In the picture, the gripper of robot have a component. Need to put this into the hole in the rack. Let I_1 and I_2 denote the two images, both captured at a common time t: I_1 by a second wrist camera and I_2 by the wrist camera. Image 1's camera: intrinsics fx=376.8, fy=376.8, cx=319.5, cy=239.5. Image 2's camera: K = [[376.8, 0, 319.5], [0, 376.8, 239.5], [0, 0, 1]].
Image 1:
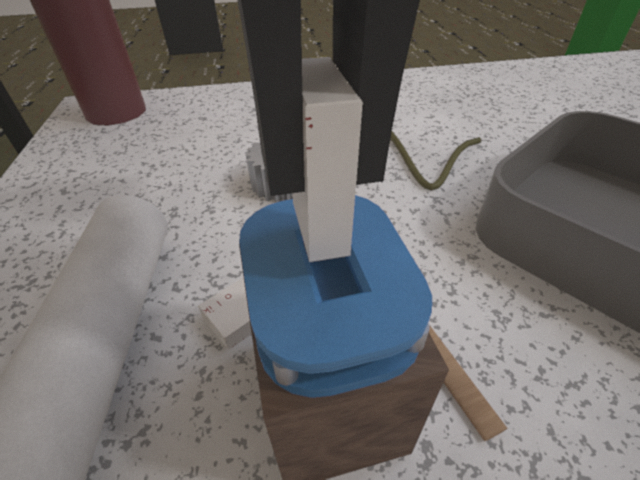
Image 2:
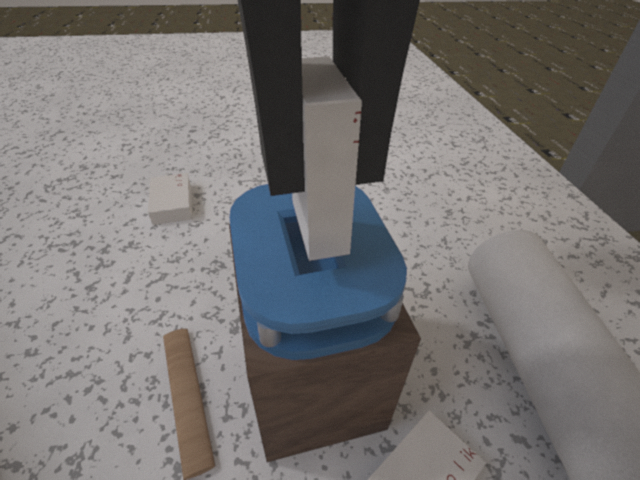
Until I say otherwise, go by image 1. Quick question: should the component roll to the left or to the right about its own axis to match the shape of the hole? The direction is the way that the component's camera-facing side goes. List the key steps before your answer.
Across its leading end, its midline runs from x=300, y=230 to x=338, y=225
Matched to the hole, that would run from x=300, y=231 to x=337, y=224
So it's rolled about 2° to the left
So: right
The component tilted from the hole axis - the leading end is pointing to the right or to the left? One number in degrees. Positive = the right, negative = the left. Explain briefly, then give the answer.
Leading end at x=319, y=228
30 mm back along its center line: x=319, y=107
If it were straight, that would be at x=316, y=107
The difference has a component of 3.2 px to the right
At about 5.37 px/mm, that's 3.2 / 5.37 = 0.6 mm
Its upper end leans asin(0.6 / 30) = 1° that way, so its leading end points to the left
So: -1
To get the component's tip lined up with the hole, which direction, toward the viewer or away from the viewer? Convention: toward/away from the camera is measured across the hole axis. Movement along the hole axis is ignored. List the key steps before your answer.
Image 1: leading end at x=319, y=228, hole at x=329, y=258
Image 2: leading end at x=319, y=226, hole at x=309, y=237
Let g be the gap along the axis, d the offset away from image 1's camera, and s the offset to the right in image 1
s ≈ -2.4 mm
In image 1 it looks 7.3 mm out along the axis: 0.69 g + 0.72 d + 0.01 s = 7.3
In image 2 it looks 2.4 mm out along the axis: 0.74 g - 0.67 d + 0.01 s = 2.4
Solving: g = 6.7 mm, d = 3.8 mm
So: toward
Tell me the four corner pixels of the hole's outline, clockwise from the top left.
x=300, y=232, x=336, y=225, x=363, y=288, x=321, y=297
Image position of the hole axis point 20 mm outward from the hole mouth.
x=329, y=192
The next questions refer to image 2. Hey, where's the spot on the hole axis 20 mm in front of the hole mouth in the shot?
x=309, y=171
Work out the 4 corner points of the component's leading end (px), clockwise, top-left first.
x=292, y=202, x=327, y=198, x=349, y=255, x=309, y=261
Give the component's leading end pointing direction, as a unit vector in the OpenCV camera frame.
[0.00, 0.73, 0.68]
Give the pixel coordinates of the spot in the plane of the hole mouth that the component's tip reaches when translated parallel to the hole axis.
x=318, y=247
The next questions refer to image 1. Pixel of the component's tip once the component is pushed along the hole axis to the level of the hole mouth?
x=320, y=247
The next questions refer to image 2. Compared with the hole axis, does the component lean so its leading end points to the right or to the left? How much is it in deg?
1° right
